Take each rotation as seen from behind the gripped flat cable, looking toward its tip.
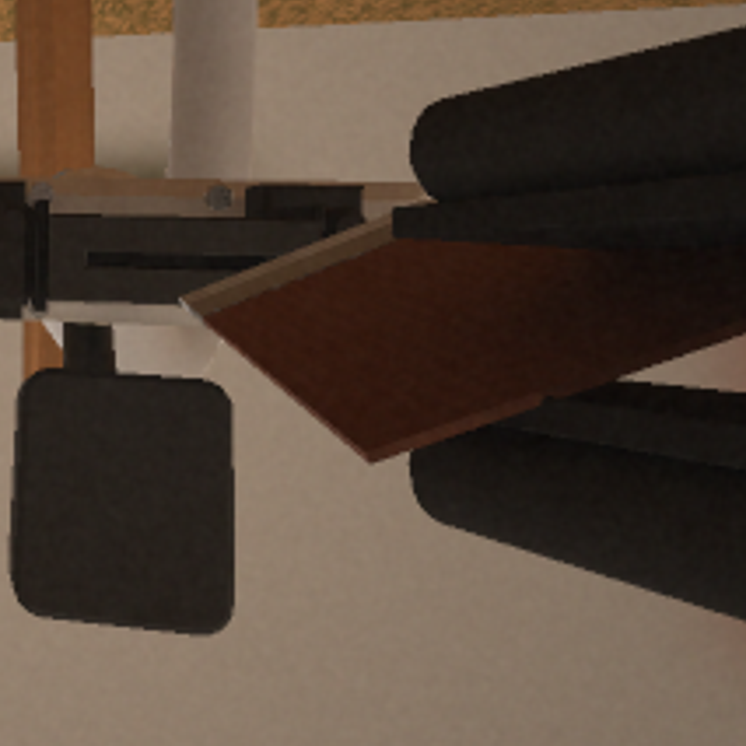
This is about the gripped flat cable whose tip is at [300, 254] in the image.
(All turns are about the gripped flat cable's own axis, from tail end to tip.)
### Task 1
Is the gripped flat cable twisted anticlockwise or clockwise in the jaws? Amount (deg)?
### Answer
25° anticlockwise
